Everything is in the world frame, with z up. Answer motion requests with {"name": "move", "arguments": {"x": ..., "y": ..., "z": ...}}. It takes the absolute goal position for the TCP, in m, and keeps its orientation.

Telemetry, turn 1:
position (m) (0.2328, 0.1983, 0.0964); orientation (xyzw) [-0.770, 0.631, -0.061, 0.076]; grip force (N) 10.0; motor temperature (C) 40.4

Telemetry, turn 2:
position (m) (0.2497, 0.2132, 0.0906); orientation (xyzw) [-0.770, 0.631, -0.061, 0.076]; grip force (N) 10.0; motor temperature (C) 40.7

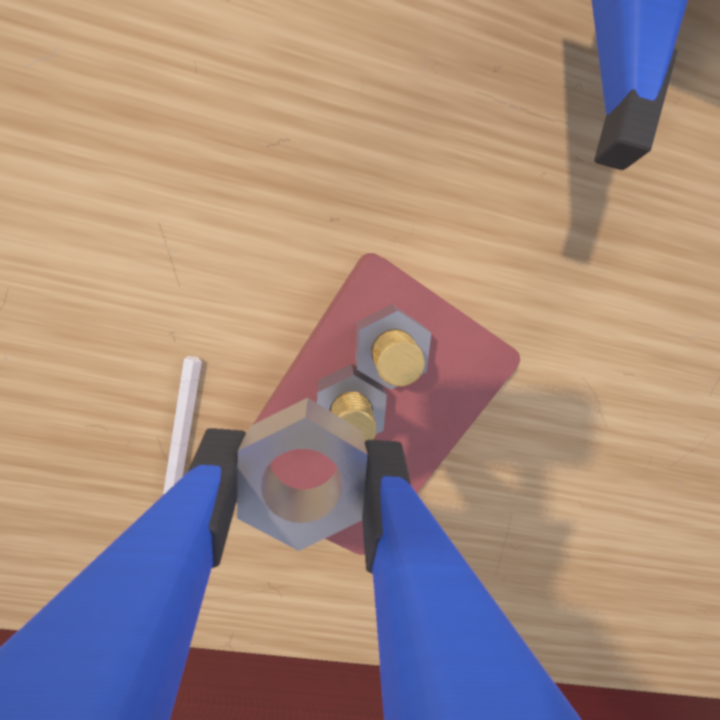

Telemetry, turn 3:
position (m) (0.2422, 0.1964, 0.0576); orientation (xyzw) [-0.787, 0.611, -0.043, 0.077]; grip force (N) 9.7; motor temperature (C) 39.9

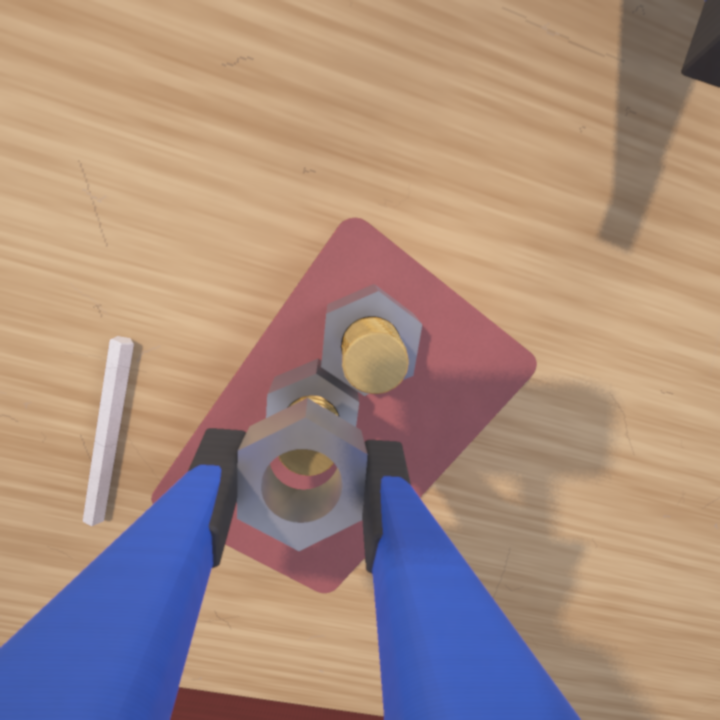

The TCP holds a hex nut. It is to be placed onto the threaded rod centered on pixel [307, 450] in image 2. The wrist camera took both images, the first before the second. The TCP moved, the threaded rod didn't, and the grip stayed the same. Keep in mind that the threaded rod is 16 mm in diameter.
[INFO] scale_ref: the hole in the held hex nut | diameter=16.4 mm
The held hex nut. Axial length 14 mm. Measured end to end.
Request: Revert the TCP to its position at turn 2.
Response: {"name": "move", "arguments": {"x": 0.2497, "y": 0.2132, "z": 0.0906}}
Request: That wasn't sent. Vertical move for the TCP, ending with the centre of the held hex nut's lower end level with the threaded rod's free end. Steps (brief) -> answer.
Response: Now at (0.2422, 0.1964, 0.0576)
Move by (0.0000, 0.0000, -0.0054)
x: 0.2422 + 0.0000 = 0.2422
y: 0.1964 + 0.0000 = 0.1964
z: 0.0576 - 0.0054 = 0.0522
Final answer: {"name": "move", "arguments": {"x": 0.2422, "y": 0.1964, "z": 0.0522}}
